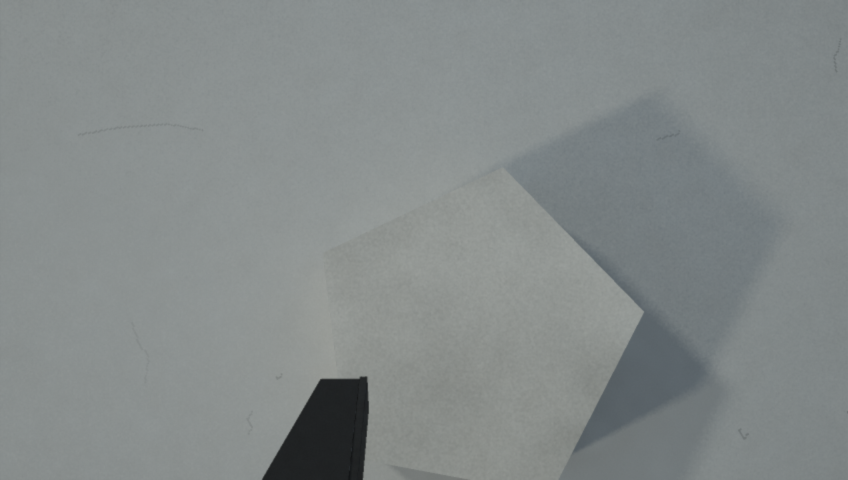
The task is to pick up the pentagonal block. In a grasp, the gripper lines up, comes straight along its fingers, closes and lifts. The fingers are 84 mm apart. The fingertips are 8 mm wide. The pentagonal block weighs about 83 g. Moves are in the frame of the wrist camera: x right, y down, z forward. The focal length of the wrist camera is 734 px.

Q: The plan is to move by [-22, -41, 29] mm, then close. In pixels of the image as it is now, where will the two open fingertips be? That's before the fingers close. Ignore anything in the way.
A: [275, 171] and [669, 173]

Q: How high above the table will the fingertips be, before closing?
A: 46 mm

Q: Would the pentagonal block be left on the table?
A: Yes.

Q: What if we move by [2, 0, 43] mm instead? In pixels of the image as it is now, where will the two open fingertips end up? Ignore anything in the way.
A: [392, 353] and [755, 356]
